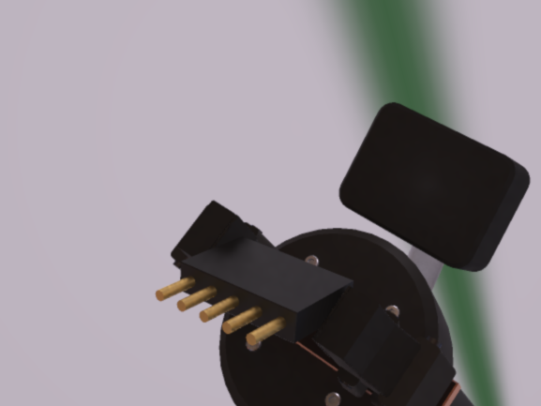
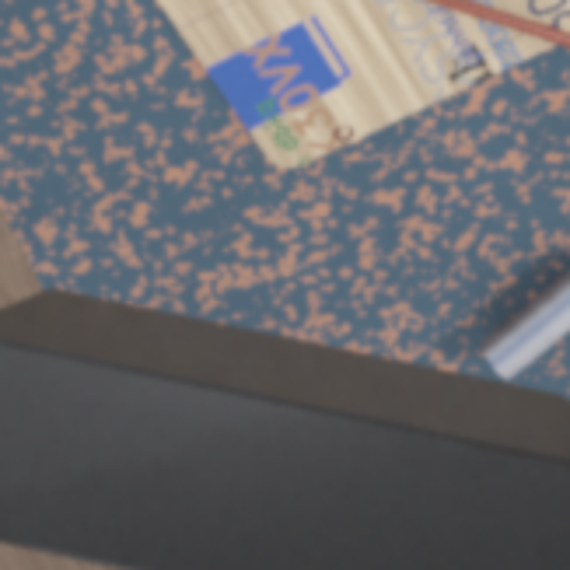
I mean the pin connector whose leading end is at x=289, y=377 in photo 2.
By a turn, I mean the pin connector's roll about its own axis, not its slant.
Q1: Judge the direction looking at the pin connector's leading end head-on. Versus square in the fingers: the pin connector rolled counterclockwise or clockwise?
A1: counterclockwise
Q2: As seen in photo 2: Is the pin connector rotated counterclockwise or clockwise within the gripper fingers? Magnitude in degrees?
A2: clockwise, 10°
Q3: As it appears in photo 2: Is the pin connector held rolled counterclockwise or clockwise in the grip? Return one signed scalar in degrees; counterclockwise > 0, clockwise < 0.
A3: -10
